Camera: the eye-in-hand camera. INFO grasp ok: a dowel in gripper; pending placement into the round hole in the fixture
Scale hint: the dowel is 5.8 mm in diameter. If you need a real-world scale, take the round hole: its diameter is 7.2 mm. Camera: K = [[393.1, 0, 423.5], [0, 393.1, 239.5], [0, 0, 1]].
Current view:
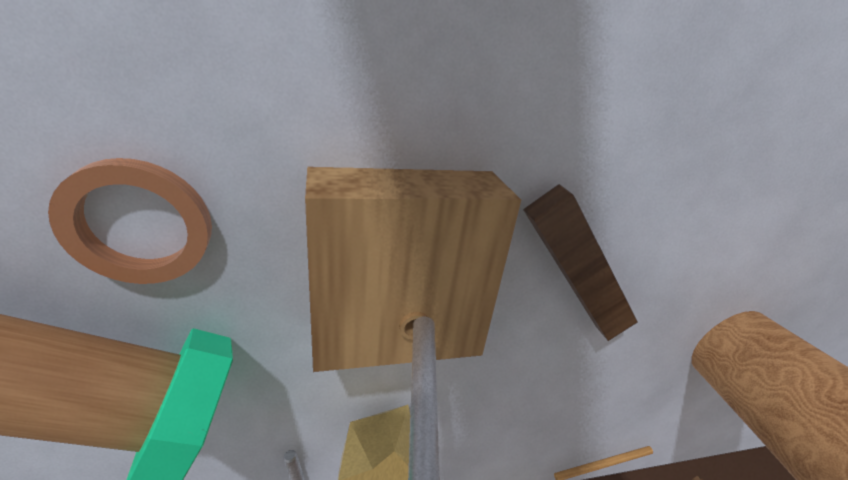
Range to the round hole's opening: 12.6 cm
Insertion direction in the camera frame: [-0.22, -0.50, 0.84]
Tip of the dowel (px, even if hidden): x=424, y=322
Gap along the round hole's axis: 10.9 mm
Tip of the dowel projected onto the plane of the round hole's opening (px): x=415, y=297
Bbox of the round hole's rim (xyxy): [404, 319, 426, 336]
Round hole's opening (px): x=415, y=327

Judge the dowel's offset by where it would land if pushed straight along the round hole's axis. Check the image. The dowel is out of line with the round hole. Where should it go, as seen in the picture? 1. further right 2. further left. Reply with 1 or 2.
2
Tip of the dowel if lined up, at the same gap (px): x=423, y=353

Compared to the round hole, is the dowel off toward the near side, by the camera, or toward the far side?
Toward the near side, 11.6 mm.

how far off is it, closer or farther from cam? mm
closer, 11.6 mm

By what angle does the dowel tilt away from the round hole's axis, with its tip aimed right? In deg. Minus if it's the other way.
13

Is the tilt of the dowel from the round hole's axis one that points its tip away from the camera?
Yes

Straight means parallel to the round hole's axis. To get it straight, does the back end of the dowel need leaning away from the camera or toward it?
Away from the camera
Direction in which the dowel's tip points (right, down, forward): [0.00, -0.51, 0.86]
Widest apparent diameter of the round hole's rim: 23 px
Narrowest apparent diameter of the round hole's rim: 17 px
